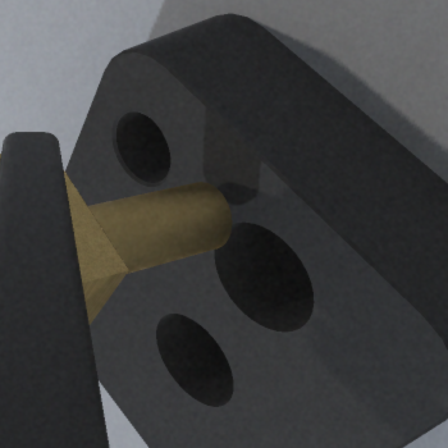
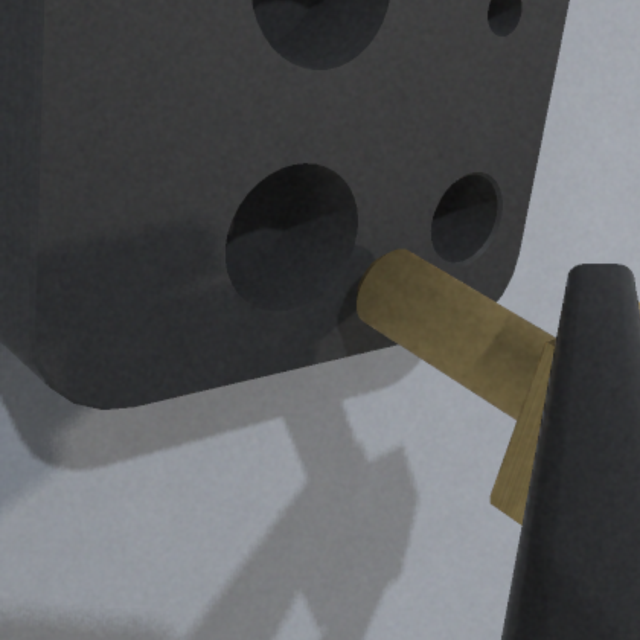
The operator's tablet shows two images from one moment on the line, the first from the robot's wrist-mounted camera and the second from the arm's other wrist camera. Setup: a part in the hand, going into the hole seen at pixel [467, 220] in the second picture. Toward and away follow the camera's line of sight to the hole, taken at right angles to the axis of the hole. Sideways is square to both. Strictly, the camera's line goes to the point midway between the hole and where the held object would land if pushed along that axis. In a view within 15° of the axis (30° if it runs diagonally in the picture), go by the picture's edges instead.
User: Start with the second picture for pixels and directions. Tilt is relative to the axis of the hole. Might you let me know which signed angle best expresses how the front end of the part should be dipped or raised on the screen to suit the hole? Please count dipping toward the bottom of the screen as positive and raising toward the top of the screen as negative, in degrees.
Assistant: +4°

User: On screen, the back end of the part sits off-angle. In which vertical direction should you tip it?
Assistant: Up

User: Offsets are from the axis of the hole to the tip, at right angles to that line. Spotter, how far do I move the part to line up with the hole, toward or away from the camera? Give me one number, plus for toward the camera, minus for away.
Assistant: -14 mm

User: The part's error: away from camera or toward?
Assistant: Toward the camera.

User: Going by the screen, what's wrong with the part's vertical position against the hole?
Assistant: It's low

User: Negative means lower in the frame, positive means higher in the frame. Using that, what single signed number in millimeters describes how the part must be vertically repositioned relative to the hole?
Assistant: +13 mm

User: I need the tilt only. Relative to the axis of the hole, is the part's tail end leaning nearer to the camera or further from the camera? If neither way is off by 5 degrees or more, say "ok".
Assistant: further

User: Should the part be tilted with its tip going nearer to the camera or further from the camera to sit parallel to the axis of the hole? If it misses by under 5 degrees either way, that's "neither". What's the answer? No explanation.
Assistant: further
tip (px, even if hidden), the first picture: (211, 214)
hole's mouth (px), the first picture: (140, 148)
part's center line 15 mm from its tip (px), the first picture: (137, 232)
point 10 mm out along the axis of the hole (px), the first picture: (97, 168)
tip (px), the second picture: (378, 281)
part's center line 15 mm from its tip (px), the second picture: (470, 337)
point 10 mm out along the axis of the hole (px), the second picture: (519, 243)
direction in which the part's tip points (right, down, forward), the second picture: [-0.80, -0.45, 0.40]
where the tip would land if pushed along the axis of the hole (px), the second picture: (361, 272)
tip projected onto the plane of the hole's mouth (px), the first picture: (226, 205)
